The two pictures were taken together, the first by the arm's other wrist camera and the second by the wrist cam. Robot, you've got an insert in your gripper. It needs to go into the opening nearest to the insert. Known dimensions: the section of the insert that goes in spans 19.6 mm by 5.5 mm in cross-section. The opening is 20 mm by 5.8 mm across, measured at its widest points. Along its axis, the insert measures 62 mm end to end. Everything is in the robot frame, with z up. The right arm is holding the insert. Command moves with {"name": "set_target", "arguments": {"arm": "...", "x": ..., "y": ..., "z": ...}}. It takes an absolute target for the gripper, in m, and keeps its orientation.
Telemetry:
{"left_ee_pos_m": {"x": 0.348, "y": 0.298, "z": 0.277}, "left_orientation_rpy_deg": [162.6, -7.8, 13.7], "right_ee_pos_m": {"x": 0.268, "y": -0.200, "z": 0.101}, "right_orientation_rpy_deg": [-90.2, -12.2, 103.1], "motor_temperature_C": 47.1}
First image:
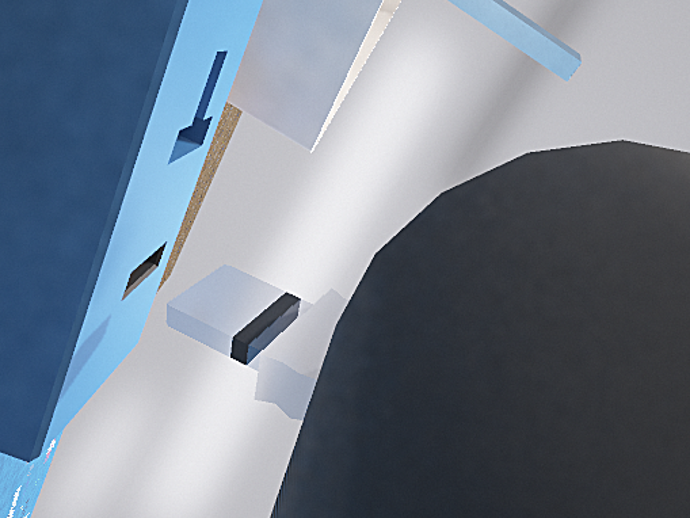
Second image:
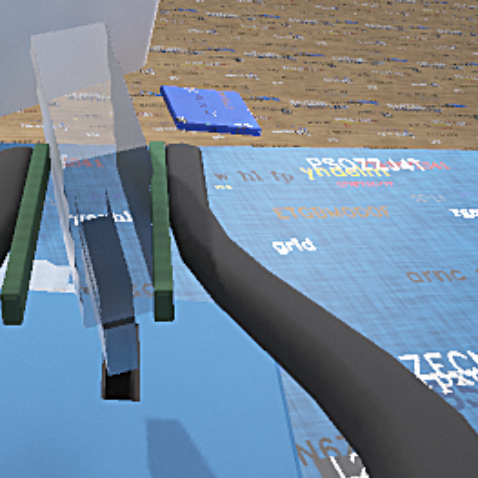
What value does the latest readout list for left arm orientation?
[162.6, -7.8, 13.7]

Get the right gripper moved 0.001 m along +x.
{"name": "set_target", "arguments": {"arm": "right", "x": 0.269, "y": -0.200, "z": 0.101}}
